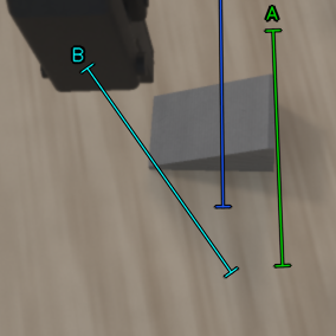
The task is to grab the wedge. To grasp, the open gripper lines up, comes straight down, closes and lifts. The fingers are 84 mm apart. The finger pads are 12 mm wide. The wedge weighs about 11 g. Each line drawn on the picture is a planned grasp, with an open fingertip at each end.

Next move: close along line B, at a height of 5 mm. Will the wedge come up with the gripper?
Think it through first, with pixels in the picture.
Open fingertips: (87, 68) and (231, 272)
Way in: clear.
The fingers overlap it by 3 mm from their tips.
They meet a corner or a slope.
That's too steep for friction to hold.
Answer: No.
